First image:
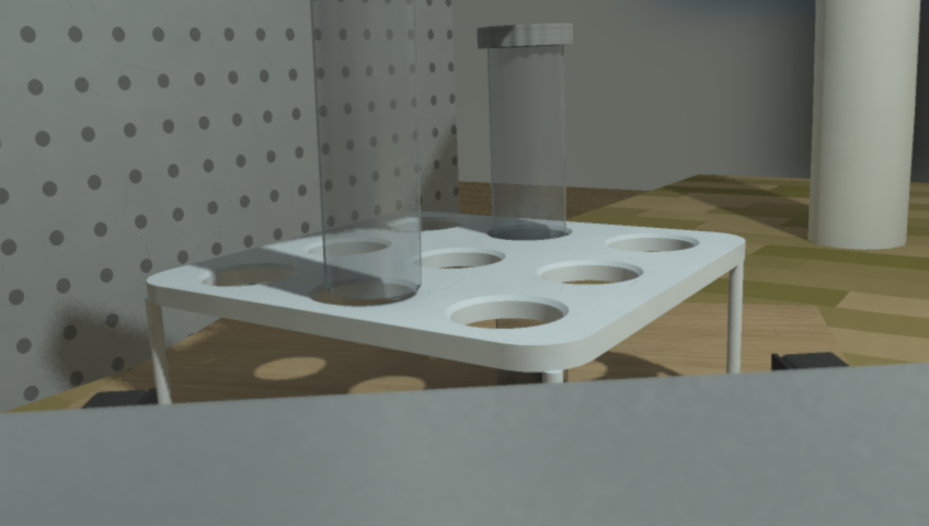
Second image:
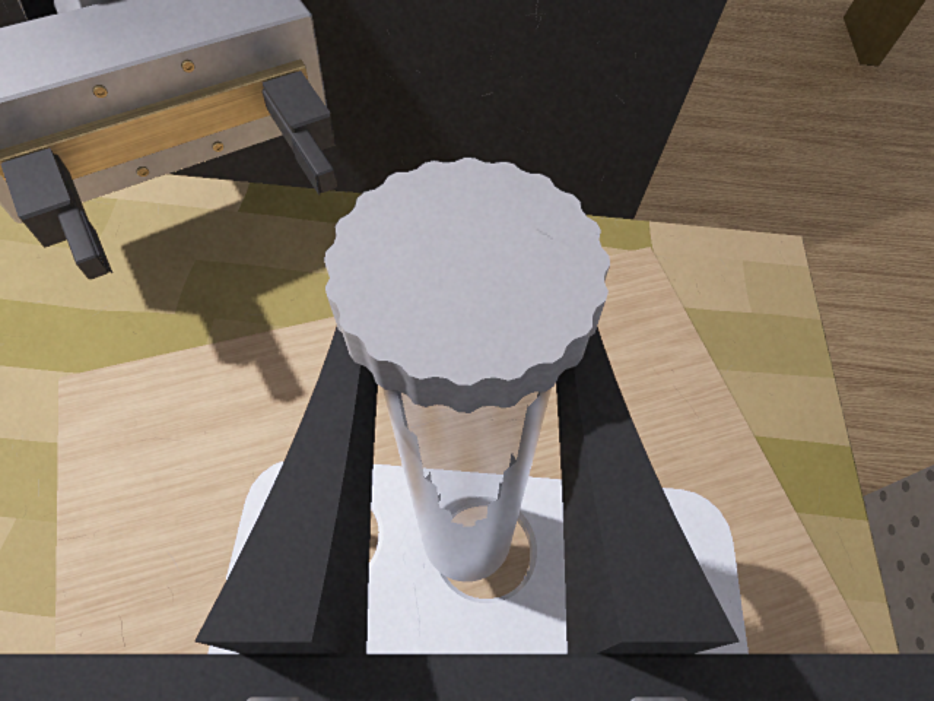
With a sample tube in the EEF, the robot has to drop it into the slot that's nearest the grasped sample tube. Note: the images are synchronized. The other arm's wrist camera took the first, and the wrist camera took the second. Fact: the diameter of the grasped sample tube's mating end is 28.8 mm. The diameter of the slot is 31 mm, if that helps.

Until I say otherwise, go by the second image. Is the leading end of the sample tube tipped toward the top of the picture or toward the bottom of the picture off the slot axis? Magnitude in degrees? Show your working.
Leading end at (467, 536)
50 mm back along its center line: (467, 487)
If it were straight, that would be at (476, 492)
The difference has a component of 5.1 px toward the top of the picture
At about 3.86 px/mm, that's 5.1 / 3.86 = 1.3 mm
Its back end leans asin(1.3 / 50) = 1° that way, so its leading end points toward the bottom of the picture
So: down, 1°
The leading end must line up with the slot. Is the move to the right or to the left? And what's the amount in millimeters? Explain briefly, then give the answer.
Leading end at (467, 536), slot at (485, 547)
Gap along the axis ≈ 2.3 mm
Pushed straight in, it lands at (466, 537)
Its miss has a component of 18.9 px to the left
Scale that way ≈ 3.04 px/mm
Offset = 18.9 / 3.04 = 6.2 mm
So: right, 6.2 mm
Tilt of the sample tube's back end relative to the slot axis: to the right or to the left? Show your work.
Leading end at (467, 536)
50 mm back along its center line: (467, 487)
If it were straight, that would be at (476, 492)
The difference has a component of 9.6 px to the left
At about 3.91 px/mm, that's 9.6 / 3.91 = 2.5 mm
Its back end leans asin(2.5 / 50) = 3° that way, so its leading end points to the right
So: left
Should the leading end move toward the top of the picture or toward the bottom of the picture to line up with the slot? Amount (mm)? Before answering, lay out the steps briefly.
Leading end at (467, 536), slot at (485, 547)
Gap along the axis ≈ 2.3 mm
Pushed straight in, it lands at (466, 537)
Its miss has a component of 10.2 px toward the top of the picture
Scale that way ≈ 3.13 px/mm
Offset = 10.2 / 3.13 = 3.3 mm
So: down, 3.3 mm
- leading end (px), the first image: (373, 287)
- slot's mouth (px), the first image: (363, 290)
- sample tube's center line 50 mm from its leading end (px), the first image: (367, 118)
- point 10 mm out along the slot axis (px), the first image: (361, 258)
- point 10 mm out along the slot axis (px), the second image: (488, 541)
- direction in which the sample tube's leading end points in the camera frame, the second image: [0.00, 0.51, 0.86]
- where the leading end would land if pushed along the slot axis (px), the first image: (374, 295)
